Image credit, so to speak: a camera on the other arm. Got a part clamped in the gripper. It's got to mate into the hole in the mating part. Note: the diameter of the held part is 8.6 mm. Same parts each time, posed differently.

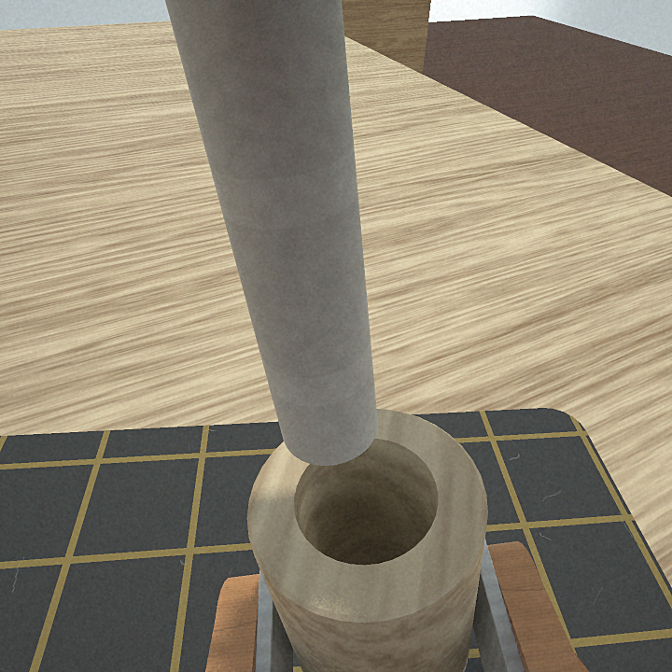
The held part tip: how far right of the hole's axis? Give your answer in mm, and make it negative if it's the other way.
-2.4
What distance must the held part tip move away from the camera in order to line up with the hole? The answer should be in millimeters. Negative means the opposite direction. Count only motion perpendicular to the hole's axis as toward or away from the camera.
-0.5
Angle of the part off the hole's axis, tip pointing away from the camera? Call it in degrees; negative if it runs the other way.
0
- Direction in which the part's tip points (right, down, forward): [0.09, 0.76, 0.65]

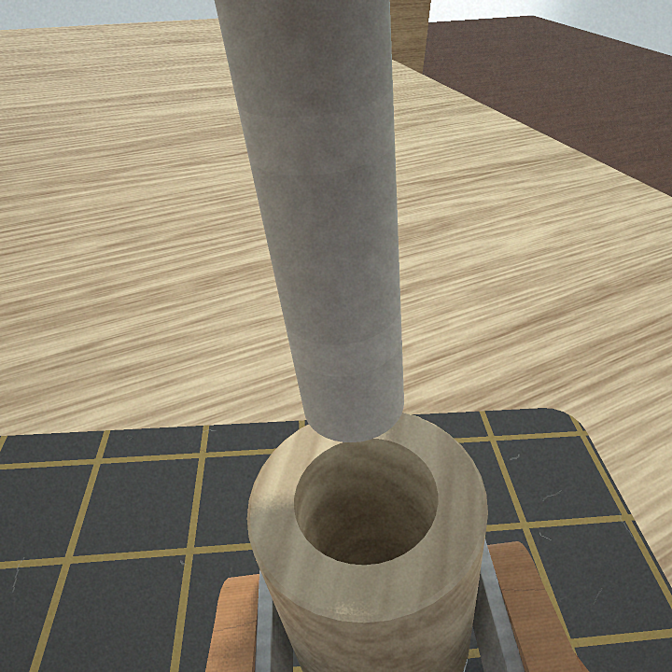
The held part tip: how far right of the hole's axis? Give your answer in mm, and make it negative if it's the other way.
0.0
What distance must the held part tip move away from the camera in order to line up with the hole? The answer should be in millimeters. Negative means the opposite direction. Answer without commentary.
0.0
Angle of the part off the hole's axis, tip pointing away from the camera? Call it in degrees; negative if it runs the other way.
0
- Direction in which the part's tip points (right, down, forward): [0.09, 0.76, 0.65]

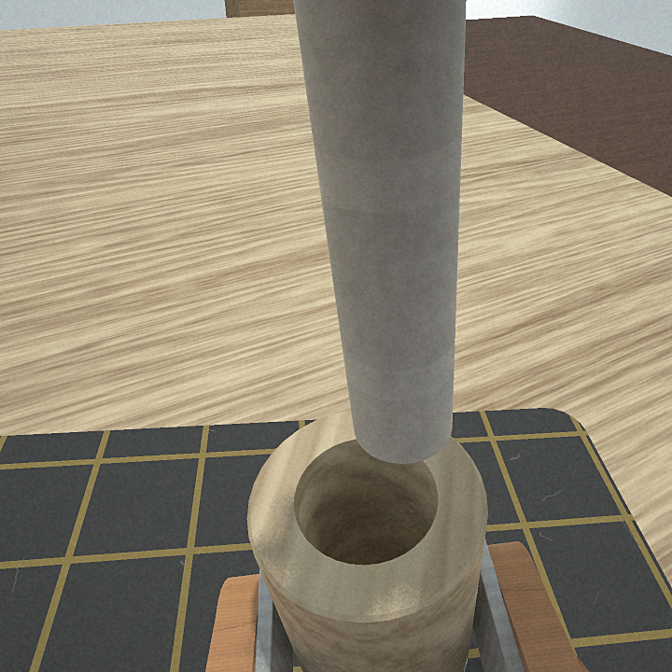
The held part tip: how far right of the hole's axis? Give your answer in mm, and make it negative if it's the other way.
4.1
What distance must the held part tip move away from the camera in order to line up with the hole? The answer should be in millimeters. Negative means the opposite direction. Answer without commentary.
0.5
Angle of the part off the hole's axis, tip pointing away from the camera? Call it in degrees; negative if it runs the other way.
-1
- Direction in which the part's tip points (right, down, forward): [0.09, 0.77, 0.63]

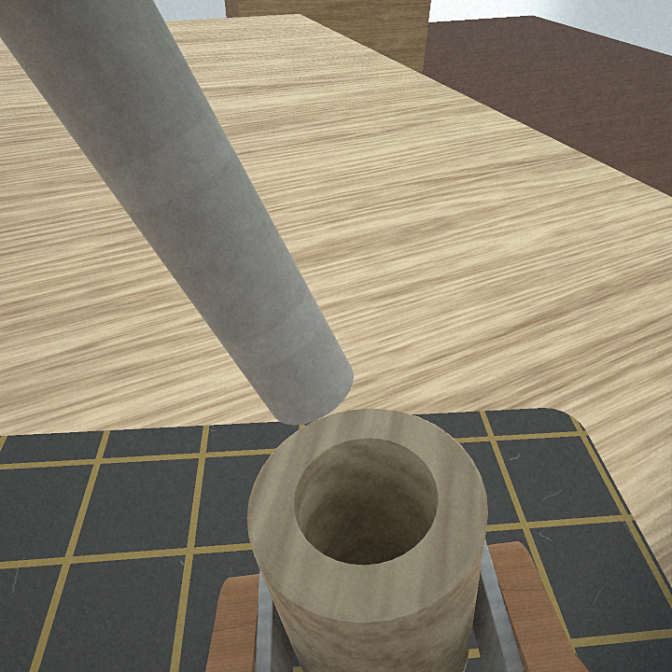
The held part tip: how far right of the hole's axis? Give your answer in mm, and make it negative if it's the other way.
-3.6
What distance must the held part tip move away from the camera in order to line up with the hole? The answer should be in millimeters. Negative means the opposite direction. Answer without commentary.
-4.6
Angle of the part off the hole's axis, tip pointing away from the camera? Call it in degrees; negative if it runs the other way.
-4
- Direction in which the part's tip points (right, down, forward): [0.37, 0.72, 0.59]

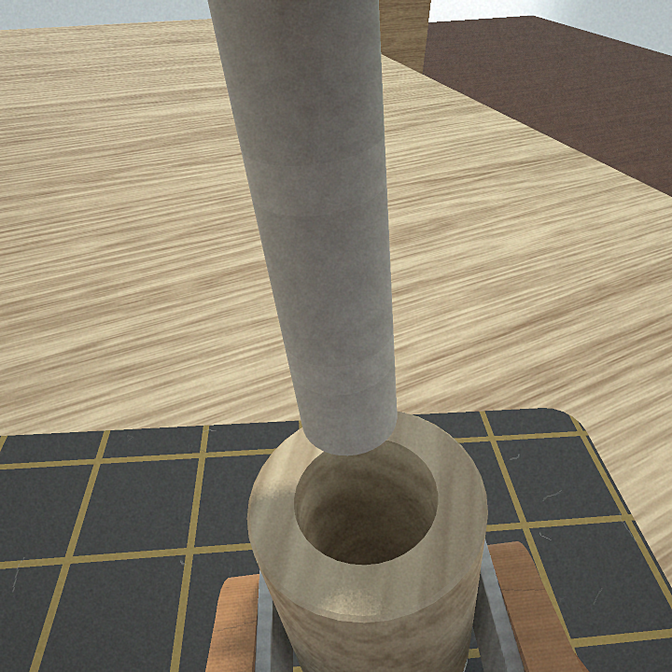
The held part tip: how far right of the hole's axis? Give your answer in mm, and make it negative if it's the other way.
-0.5
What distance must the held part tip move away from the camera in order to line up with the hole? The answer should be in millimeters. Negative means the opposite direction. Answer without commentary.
-0.9
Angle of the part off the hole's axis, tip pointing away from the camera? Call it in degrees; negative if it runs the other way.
0
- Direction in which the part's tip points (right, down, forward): [0.08, 0.76, 0.65]

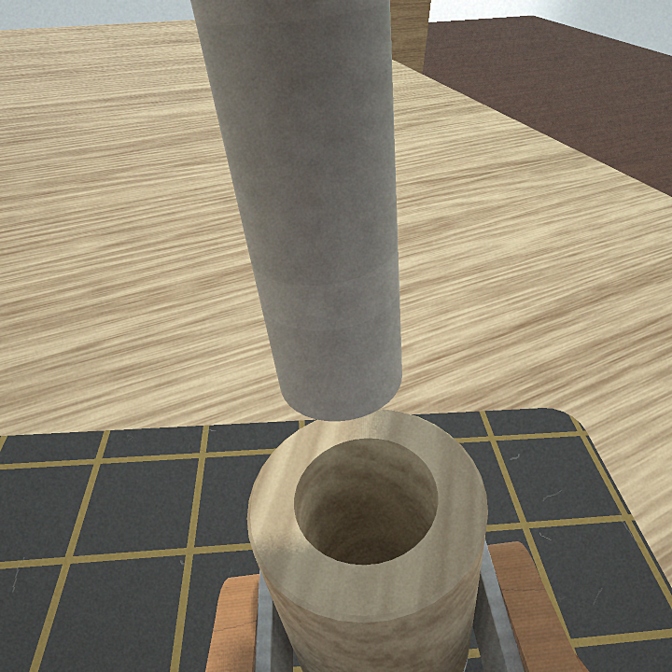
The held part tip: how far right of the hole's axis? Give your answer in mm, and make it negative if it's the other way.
-0.7
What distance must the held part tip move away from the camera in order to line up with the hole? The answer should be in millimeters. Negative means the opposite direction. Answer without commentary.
4.3
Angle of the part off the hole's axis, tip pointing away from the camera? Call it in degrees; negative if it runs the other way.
-2
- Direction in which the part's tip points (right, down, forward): [0.08, 0.78, 0.62]

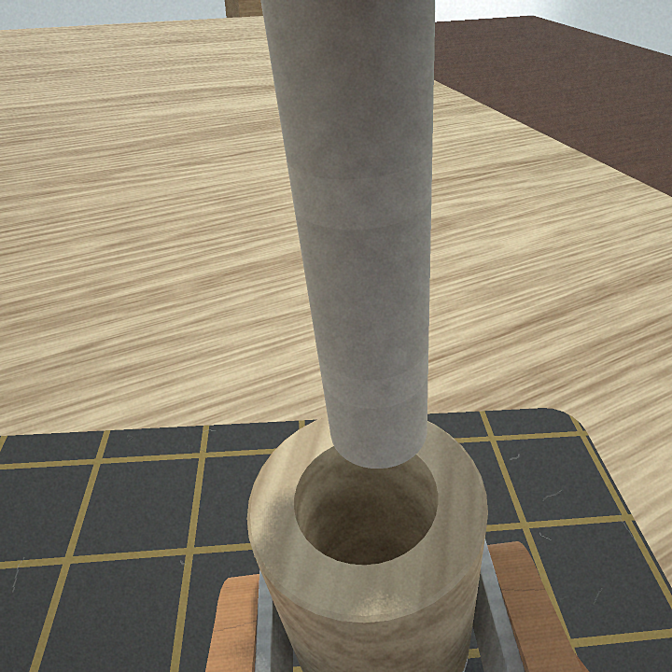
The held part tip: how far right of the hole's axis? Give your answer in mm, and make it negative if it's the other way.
1.9
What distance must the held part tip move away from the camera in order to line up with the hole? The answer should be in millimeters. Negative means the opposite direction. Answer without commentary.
0.3
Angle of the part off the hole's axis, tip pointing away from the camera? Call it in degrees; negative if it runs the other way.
0
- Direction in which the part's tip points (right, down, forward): [0.08, 0.76, 0.64]
